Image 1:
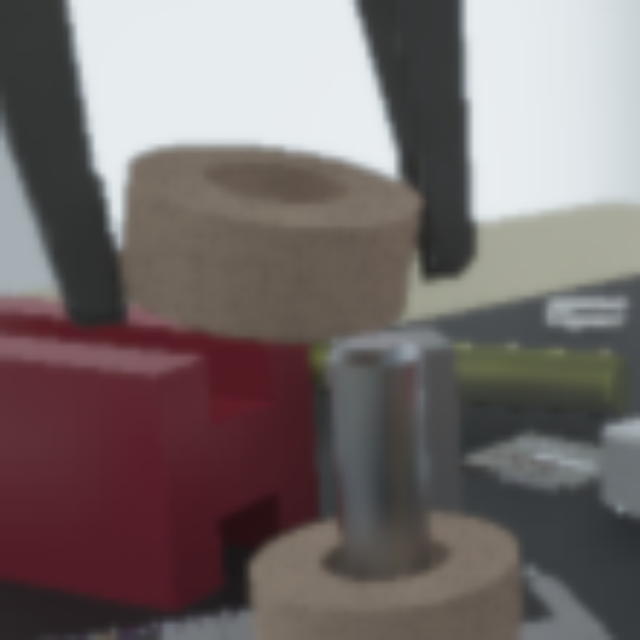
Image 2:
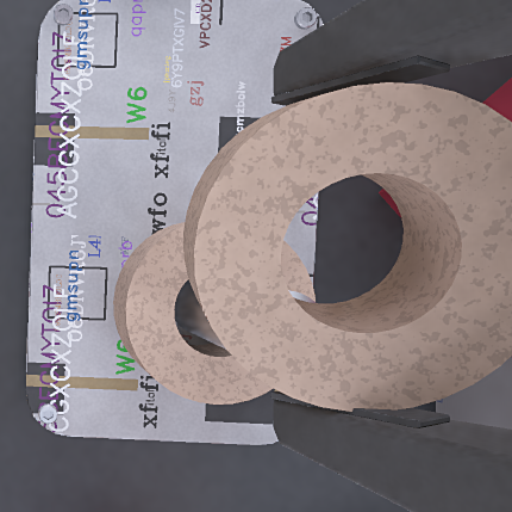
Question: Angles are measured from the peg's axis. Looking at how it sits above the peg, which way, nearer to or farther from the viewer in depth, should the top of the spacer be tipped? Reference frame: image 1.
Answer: Away from the viewer
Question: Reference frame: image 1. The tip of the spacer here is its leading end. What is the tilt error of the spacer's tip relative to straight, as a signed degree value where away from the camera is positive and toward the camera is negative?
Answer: +9°
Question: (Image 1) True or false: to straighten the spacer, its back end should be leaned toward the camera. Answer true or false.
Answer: false
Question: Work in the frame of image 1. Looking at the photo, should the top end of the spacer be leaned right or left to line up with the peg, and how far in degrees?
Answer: Left, 10°
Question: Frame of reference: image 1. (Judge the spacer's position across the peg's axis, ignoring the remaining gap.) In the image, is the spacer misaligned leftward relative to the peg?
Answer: Yes
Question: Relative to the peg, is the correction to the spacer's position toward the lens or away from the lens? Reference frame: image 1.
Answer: Away from the lens
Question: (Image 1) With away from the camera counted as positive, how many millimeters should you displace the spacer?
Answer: 2.2 mm
